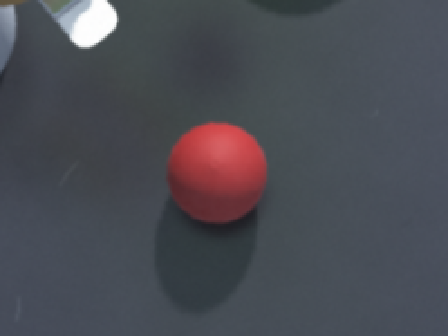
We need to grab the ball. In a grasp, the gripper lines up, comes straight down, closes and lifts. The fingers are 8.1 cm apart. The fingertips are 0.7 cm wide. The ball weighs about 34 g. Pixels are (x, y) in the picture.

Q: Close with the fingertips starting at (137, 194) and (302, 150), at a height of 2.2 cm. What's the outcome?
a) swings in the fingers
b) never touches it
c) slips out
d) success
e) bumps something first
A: d
